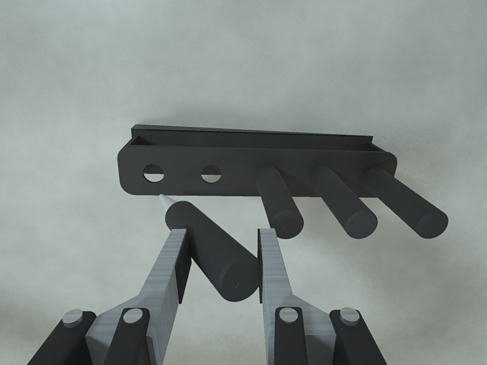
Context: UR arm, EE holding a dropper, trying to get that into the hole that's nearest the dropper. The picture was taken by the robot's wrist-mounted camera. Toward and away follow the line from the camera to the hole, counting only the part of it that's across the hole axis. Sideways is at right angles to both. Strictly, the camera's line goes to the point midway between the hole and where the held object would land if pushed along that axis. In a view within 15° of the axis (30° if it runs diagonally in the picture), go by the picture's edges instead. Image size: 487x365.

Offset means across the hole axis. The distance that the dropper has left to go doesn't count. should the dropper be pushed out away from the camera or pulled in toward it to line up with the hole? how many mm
pulled in toward the camera, 3.1 mm

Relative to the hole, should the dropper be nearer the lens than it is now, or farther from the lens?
Nearer

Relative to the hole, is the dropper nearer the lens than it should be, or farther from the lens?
Farther

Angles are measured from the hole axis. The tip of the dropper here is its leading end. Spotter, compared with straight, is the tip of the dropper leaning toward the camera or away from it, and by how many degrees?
Away from the camera, 18°

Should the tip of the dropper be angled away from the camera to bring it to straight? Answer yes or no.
no

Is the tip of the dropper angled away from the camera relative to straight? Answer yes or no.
yes

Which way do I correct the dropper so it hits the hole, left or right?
left

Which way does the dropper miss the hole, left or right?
right

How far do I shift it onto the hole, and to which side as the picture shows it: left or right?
9.9 mm to the left

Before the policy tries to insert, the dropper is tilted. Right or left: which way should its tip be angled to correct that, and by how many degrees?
Right, 17 degrees

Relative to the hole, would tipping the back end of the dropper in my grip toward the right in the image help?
No

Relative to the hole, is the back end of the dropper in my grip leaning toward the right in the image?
Yes
